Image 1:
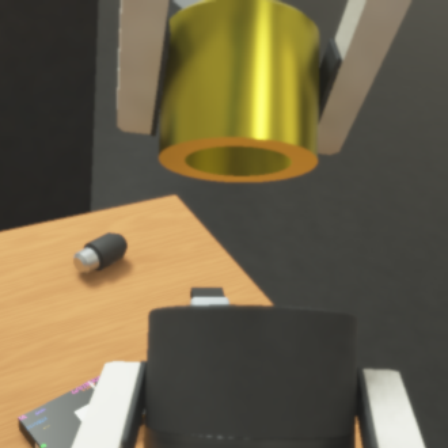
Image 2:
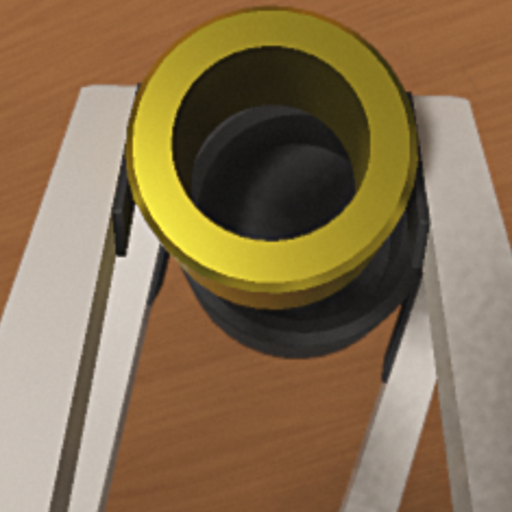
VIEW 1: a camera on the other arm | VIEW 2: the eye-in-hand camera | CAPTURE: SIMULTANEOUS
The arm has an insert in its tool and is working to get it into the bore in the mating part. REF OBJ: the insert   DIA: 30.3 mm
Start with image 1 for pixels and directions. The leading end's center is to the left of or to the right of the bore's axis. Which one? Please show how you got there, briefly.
Leading end at (238, 162), bore at (252, 314)
Gap along the axis ≈ 28.9 mm
Pushed straight in, it lands at (233, 312)
Its miss has a component of 19.0 px left
Scale that way ≈ 5.22 px/mm
Offset = 19.0 / 5.22 = 3.6 mm
Answer: Left
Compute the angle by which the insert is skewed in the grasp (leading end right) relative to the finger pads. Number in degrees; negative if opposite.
1
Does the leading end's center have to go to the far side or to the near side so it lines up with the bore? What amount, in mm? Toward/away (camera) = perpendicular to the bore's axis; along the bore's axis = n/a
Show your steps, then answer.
Leading end at (238, 162), bore at (252, 314)
Gap along the axis ≈ 28.9 mm
Pushed straight in, it lands at (233, 312)
Its miss has a component of 1.6 px to the near side
Scale that way ≈ 0.44 px/mm
Offset = 1.6 / 0.44 = 3.6 mm
Answer: 3.6 mm to the far side
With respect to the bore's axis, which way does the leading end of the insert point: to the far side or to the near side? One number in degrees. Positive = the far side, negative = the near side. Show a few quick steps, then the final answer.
Leading end at (238, 162)
20 mm back along its center line: (240, 59)
If it were straight, that would be at (241, 61)
The difference has a component of 2.0 px to the near side
At about 2.49 px/mm, that's 2.0 / 2.49 = 0.8 mm
Its rear end leans asin(0.8 / 20) = 2° that way, so its leading end points to the far side
Answer: 2
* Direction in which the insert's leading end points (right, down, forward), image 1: [-0.02, 1.00, -0.02]
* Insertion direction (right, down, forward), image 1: [-0.03, 1.00, -0.06]
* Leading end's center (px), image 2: (272, 184)
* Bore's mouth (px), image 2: (300, 211)
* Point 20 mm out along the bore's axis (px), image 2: (305, 181)
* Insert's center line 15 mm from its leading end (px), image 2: (271, 159)
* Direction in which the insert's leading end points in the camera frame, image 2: [0.04, 0.32, 0.95]
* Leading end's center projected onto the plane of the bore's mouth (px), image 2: (271, 226)
